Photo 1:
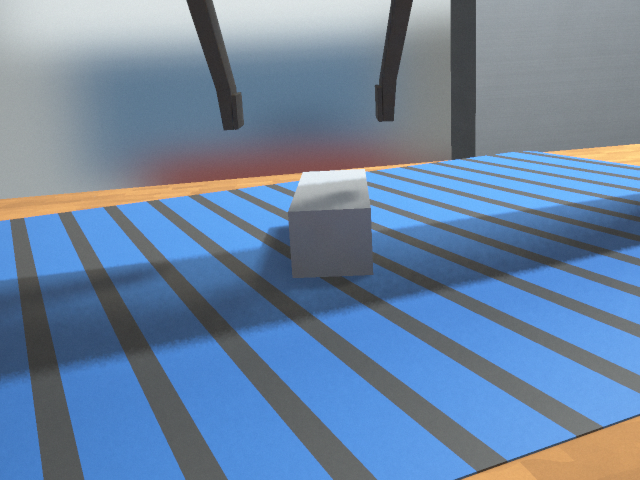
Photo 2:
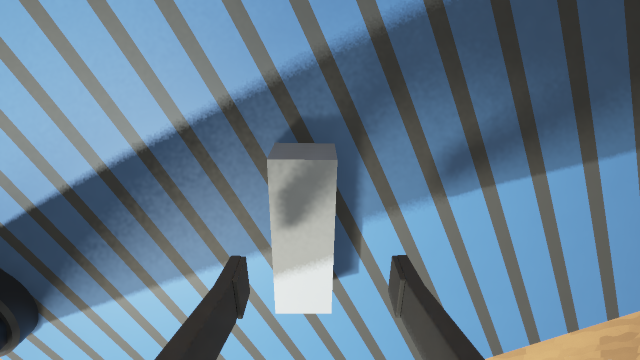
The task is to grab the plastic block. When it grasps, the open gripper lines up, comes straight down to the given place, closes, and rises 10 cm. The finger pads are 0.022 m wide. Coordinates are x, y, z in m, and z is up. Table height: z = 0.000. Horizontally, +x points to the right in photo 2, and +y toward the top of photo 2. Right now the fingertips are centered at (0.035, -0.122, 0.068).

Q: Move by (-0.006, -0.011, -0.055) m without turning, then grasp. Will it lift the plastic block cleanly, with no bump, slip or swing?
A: Yes.

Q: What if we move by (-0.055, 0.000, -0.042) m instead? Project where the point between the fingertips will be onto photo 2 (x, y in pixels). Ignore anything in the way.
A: (230, 228)
